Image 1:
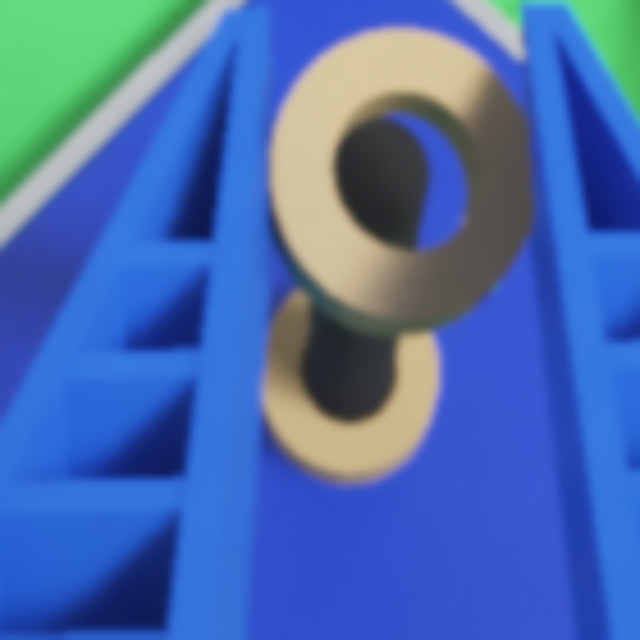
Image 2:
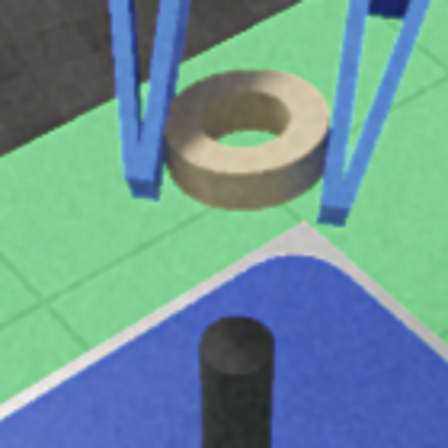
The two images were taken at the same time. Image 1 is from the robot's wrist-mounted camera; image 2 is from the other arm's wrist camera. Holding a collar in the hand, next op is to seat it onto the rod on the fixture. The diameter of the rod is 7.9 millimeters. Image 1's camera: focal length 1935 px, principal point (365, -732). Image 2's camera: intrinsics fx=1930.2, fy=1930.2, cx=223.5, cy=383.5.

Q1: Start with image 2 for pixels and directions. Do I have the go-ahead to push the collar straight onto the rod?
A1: No. Tilt the collar's back end 4.2 deg right and 5.6 deg to the near side, pivoting on its leading end. Shift the collar 0.7 mm left and 7.6 mm to the near side. Then push it straight on.
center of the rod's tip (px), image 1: (375, 171)
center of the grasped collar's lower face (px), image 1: (394, 190)
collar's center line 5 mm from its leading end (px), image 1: (406, 168)
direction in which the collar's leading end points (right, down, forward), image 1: [-0.13, 0.62, 0.77]
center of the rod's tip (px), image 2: (237, 344)
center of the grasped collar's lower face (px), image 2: (248, 159)
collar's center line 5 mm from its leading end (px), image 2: (245, 119)
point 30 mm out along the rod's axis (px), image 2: (241, 133)
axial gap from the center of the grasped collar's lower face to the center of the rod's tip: 19.1 mm
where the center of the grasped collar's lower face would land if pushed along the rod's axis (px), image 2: (245, 288)
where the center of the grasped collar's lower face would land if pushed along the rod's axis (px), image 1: (378, 289)
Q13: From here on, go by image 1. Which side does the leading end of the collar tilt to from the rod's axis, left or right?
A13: left
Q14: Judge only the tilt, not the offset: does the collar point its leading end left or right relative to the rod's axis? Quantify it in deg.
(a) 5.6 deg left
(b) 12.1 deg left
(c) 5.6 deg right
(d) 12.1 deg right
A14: a
